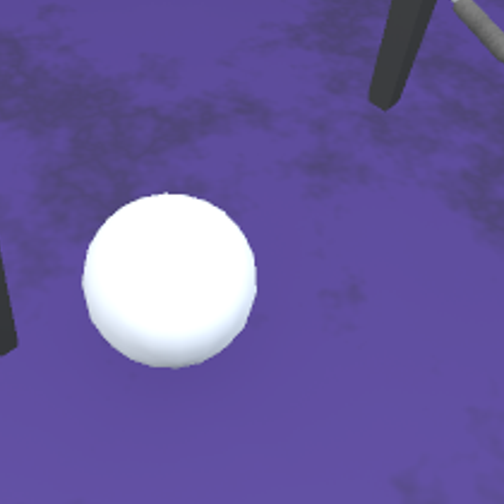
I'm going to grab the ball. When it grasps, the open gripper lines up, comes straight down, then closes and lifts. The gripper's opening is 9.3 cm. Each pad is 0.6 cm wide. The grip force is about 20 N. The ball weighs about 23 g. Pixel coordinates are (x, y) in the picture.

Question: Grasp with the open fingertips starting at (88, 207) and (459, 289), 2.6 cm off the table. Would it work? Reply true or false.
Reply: false
